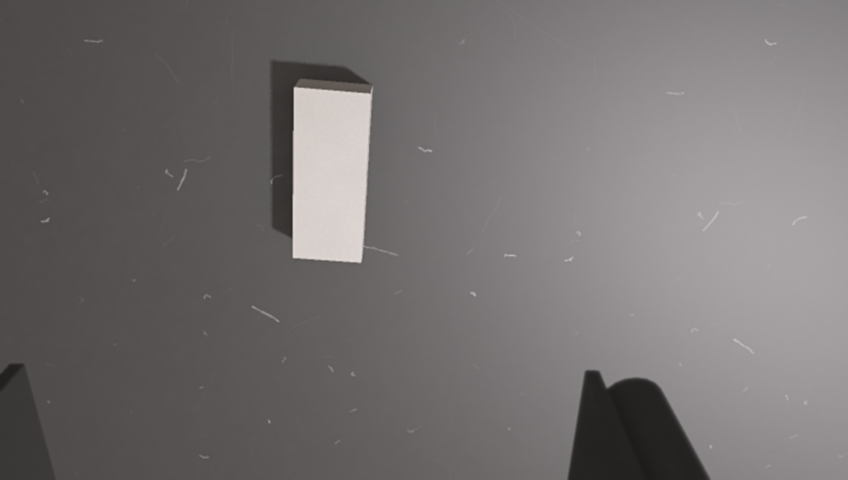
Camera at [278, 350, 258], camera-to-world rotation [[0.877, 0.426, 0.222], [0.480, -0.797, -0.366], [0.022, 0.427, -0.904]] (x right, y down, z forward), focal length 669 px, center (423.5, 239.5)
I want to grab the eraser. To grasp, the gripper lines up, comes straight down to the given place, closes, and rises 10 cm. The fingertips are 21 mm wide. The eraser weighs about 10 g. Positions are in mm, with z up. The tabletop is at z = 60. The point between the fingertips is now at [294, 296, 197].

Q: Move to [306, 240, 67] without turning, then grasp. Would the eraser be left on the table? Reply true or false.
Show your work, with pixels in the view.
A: Open fingertips: [230, 293] and [418, 296]
Their height above the table: 7 mm
Way in: clear.
Between the pads: nothing. They close 3 mm to the side of it.
Answer: true

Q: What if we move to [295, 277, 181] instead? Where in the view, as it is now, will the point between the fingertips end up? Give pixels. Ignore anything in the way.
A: [275, 458]

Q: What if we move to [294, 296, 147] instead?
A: [347, 251]
